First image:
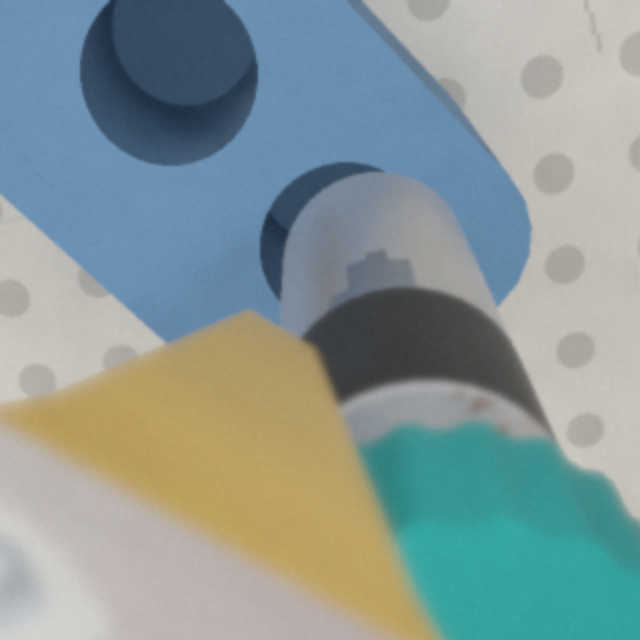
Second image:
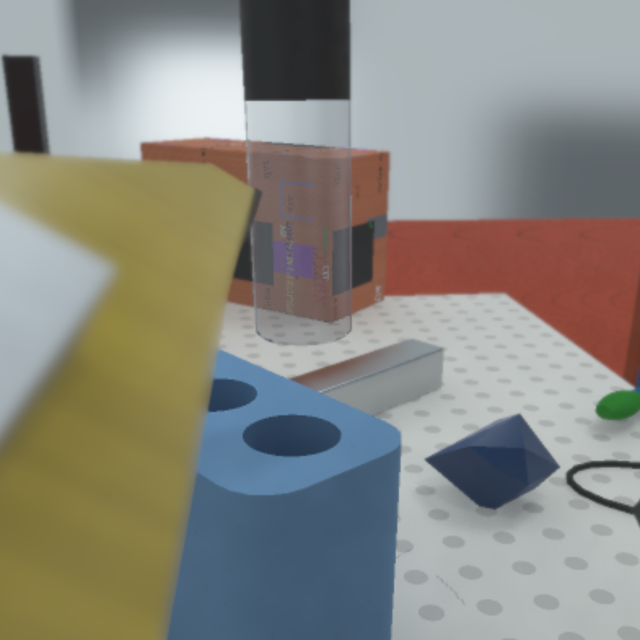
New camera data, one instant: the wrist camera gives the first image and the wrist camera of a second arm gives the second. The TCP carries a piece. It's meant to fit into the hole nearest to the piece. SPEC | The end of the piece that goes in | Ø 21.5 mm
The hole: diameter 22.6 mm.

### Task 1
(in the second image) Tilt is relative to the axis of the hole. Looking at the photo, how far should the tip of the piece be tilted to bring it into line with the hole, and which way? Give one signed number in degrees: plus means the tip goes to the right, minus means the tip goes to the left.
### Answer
-2°

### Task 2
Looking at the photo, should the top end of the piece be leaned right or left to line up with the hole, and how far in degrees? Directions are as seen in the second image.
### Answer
Right, 2°

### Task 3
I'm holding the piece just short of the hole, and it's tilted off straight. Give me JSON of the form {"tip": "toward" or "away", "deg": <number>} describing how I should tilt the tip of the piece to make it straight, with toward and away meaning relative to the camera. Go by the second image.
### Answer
{"tip": "away", "deg": 2}

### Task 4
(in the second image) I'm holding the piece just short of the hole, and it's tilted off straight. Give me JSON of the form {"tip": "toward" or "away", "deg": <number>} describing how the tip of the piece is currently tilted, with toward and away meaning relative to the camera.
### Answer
{"tip": "toward", "deg": 2}

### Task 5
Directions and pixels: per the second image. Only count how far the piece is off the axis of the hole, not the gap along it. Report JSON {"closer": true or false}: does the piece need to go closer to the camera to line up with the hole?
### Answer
{"closer": true}

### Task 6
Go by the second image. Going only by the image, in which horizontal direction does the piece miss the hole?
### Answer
Rightward
